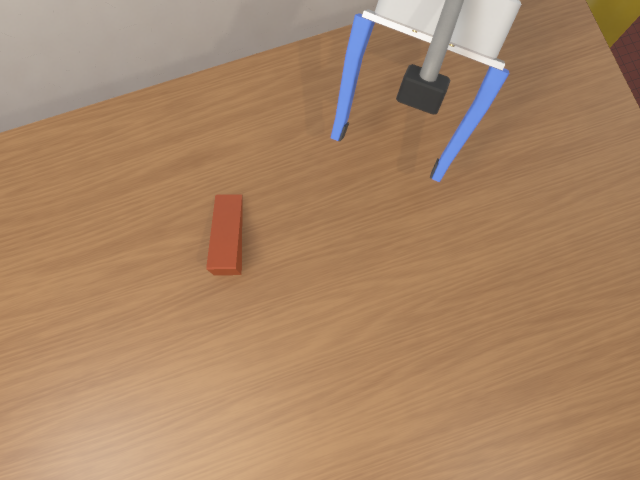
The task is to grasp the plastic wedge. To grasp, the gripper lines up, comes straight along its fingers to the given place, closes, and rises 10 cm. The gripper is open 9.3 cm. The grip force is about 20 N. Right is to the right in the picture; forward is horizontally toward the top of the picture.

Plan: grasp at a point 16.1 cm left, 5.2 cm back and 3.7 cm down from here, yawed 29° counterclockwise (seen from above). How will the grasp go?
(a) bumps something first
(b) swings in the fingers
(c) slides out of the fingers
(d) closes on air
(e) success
c
